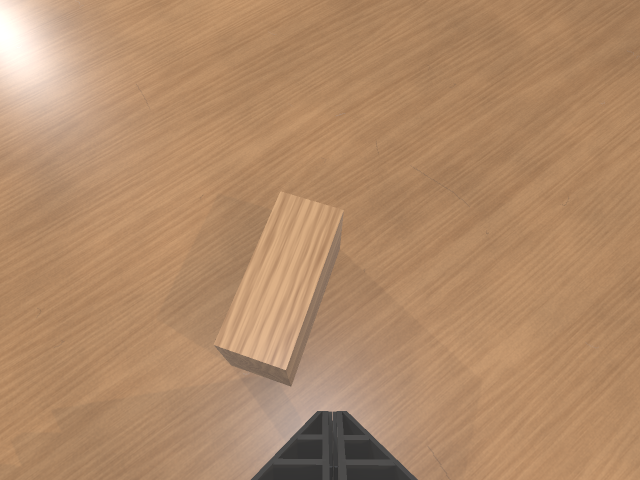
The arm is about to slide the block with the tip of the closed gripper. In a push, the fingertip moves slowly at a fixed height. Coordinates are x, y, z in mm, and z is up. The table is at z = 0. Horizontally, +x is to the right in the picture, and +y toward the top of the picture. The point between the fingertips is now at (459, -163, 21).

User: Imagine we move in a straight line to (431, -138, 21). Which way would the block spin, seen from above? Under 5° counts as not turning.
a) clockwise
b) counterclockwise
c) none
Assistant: a

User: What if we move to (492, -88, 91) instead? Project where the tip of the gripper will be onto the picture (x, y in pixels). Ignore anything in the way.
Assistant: (484, 38)

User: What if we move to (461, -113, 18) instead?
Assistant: (334, 266)
